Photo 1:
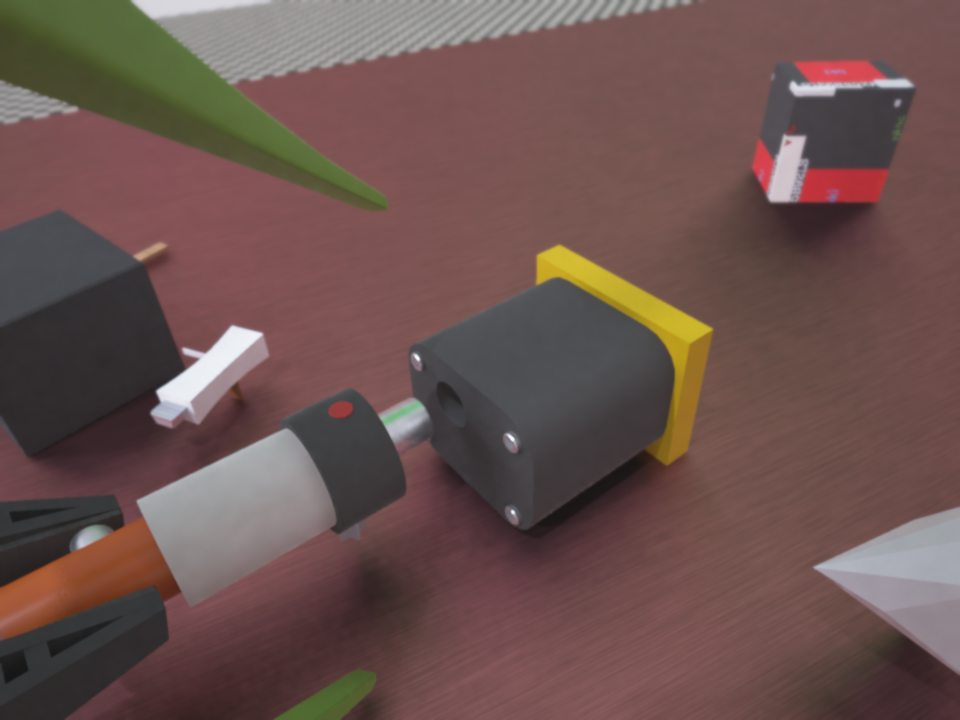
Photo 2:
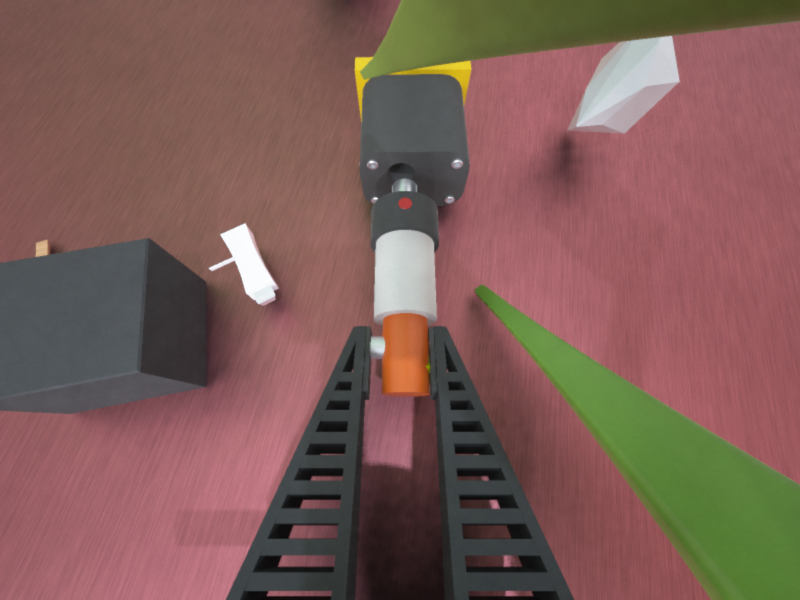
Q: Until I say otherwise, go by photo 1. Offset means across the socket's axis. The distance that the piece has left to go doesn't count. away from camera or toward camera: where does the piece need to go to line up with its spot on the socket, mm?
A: away from camera, 2.3 mm
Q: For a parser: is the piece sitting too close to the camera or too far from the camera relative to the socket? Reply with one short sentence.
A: It is too close to the camera.
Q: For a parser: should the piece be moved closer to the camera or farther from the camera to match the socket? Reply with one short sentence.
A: It should be moved farther from the camera.
